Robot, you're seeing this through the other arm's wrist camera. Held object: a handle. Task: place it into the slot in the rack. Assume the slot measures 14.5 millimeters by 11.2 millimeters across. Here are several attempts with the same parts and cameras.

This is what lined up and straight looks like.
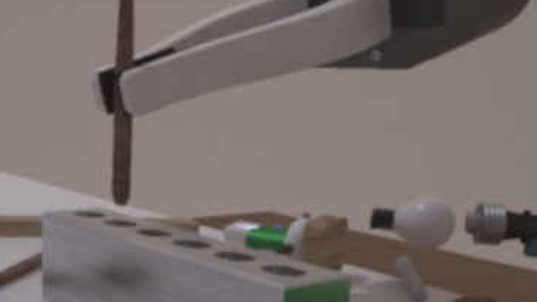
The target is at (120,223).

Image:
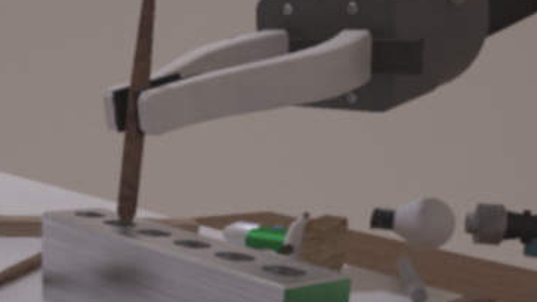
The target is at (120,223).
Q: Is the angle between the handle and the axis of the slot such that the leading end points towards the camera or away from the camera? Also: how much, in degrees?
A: Towards, 3 degrees
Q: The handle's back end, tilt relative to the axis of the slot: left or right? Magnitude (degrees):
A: Right, 4 degrees
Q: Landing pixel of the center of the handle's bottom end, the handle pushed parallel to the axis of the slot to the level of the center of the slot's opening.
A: (125,223)

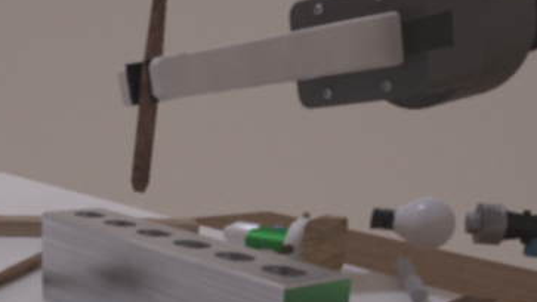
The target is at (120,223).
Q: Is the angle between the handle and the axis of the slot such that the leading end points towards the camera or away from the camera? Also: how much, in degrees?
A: Towards, 4 degrees
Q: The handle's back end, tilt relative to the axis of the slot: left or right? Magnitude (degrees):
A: Right, 4 degrees
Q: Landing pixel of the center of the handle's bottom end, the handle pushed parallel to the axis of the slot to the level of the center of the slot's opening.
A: (137,220)

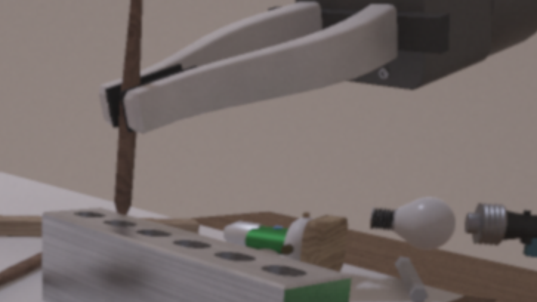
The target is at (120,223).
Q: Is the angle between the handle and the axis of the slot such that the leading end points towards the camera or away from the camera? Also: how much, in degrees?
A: Away, 4 degrees
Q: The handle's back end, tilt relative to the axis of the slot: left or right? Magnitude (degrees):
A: Right, 2 degrees
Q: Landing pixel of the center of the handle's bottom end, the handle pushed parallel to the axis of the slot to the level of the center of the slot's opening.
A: (121,216)
